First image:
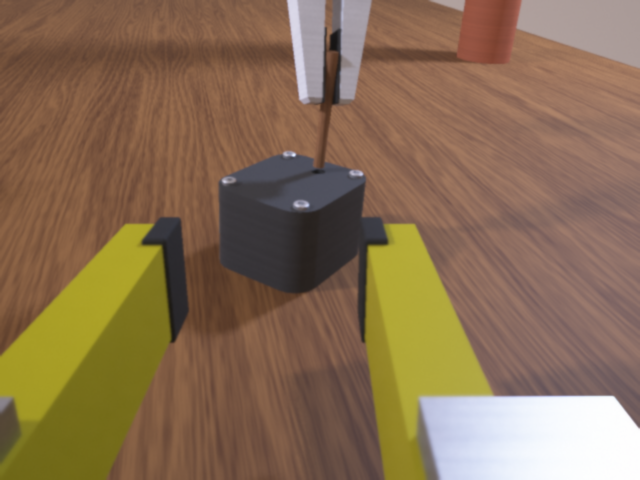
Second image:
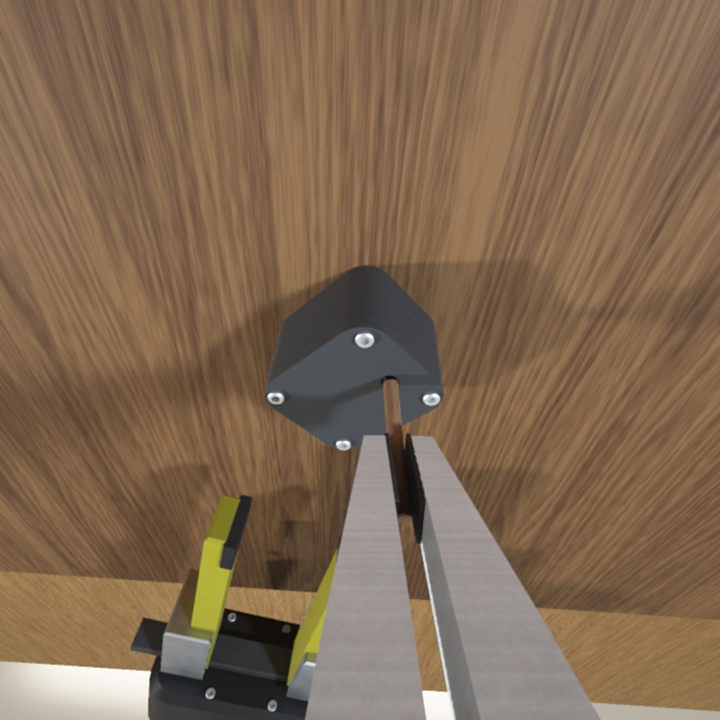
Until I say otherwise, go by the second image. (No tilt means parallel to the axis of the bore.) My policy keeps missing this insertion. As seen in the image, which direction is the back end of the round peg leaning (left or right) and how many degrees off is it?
Right, 3 degrees
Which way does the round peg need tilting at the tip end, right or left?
Right
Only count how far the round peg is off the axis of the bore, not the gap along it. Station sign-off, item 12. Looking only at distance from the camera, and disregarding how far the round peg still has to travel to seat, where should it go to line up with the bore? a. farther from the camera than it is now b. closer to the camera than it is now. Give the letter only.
a
